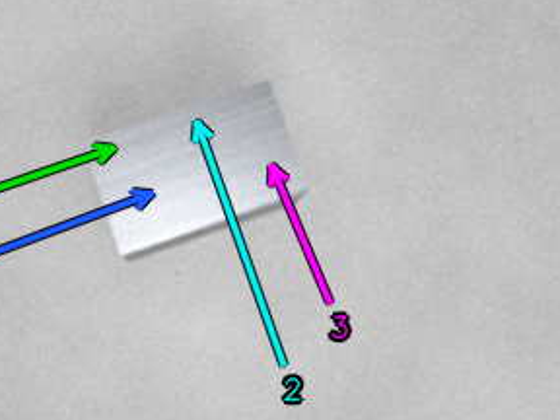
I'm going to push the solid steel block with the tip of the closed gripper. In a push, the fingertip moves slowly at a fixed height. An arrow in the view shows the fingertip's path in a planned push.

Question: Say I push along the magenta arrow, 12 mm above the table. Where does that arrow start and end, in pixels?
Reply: From (329, 301) to (272, 166)

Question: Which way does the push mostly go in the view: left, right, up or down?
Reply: up

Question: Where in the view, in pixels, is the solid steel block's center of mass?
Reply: (195, 175)

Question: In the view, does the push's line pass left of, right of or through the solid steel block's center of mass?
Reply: Right of it

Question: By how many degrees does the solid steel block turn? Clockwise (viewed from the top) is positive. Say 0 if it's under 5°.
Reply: -24
